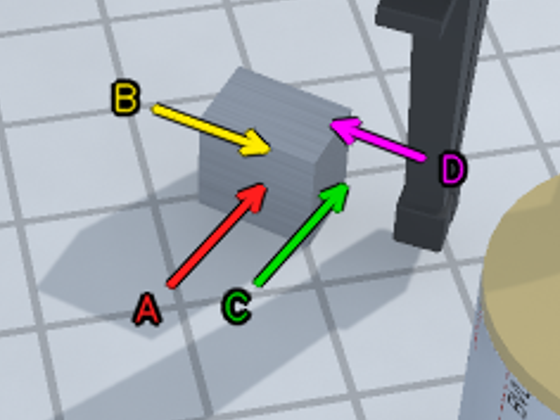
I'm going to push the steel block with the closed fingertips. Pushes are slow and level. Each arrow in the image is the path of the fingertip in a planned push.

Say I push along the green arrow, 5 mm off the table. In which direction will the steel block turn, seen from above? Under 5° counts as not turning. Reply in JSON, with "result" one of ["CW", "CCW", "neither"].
{"result": "CCW"}
